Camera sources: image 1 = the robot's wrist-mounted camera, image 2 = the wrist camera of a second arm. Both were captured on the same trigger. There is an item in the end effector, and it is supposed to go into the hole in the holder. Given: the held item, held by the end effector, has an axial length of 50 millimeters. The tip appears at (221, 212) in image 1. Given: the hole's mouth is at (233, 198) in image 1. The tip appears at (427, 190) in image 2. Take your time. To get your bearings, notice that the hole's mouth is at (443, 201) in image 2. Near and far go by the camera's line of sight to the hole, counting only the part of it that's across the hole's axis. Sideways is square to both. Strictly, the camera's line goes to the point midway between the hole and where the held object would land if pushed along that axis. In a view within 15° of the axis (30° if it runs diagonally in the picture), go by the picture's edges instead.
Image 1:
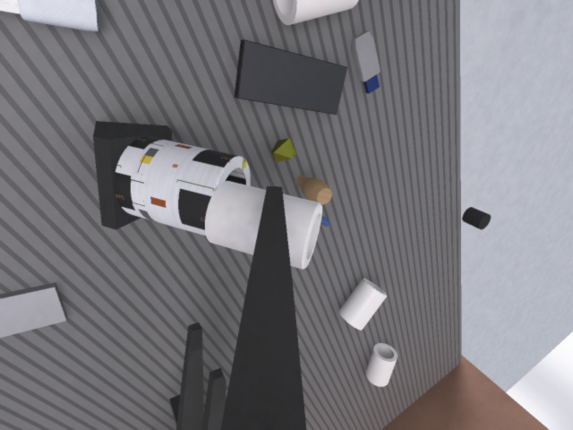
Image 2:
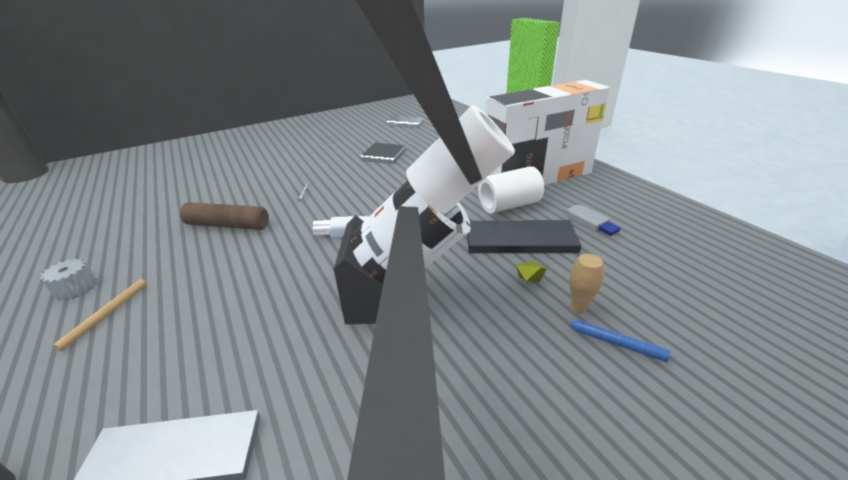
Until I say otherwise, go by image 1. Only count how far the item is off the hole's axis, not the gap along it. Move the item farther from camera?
Yes

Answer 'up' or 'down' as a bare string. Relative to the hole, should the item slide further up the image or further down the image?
up

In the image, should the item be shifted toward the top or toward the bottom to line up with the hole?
Toward the top

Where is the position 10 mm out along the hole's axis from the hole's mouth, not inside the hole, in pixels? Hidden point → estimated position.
(249, 202)

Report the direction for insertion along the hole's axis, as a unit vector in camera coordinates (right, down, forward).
[-0.94, -0.24, 0.22]

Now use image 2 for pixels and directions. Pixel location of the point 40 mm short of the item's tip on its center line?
(480, 141)

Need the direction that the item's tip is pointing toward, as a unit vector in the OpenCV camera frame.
[-0.69, 0.59, 0.41]

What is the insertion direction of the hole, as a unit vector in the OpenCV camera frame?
[-0.69, 0.59, 0.41]

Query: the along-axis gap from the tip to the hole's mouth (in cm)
0.01 cm

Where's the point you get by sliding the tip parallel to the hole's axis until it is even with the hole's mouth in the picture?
(427, 190)

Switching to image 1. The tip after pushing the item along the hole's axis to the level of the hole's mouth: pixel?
(221, 212)
